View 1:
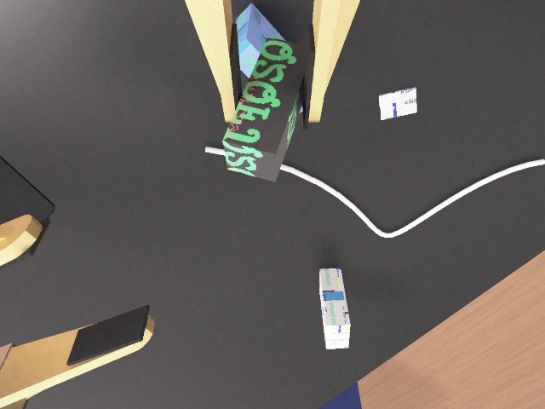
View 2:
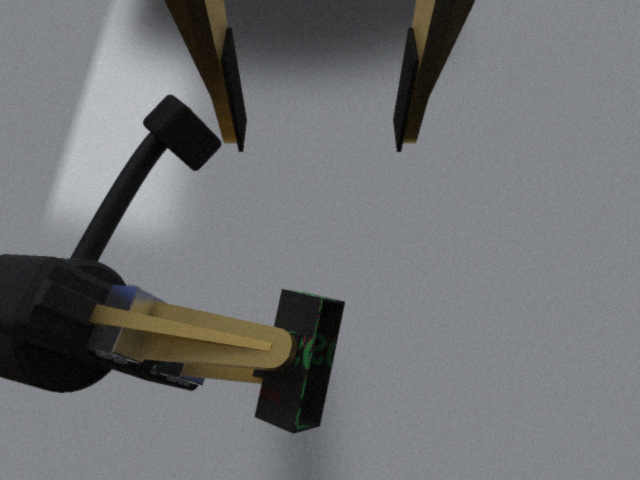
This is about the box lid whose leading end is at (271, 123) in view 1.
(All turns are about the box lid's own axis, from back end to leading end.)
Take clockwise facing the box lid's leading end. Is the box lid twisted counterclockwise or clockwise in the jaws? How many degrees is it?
17.0 degrees counterclockwise
